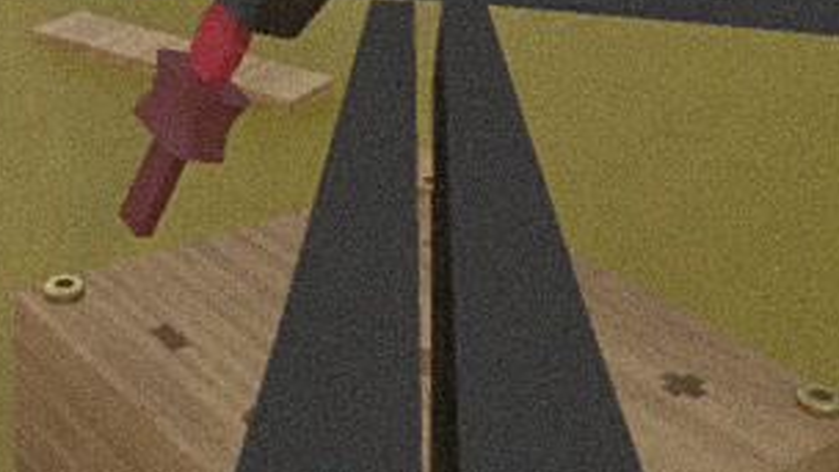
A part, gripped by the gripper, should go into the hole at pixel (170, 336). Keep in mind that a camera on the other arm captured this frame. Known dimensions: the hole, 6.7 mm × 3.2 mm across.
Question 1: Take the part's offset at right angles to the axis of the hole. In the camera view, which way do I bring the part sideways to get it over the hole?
To the right

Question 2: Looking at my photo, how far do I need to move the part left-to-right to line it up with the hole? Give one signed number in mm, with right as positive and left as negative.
+5.7 mm

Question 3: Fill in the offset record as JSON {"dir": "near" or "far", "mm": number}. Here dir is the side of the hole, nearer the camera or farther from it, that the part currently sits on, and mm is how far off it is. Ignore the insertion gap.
{"dir": "far", "mm": 25.9}

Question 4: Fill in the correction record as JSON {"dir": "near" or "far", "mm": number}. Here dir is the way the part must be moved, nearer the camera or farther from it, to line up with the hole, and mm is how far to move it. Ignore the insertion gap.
{"dir": "near", "mm": 25.9}

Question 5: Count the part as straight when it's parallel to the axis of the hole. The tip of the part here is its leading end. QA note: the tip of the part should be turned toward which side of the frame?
Right

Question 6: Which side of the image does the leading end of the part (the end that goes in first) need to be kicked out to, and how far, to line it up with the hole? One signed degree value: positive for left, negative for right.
-22°

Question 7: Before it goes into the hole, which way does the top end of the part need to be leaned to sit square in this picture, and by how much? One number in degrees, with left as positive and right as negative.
22°
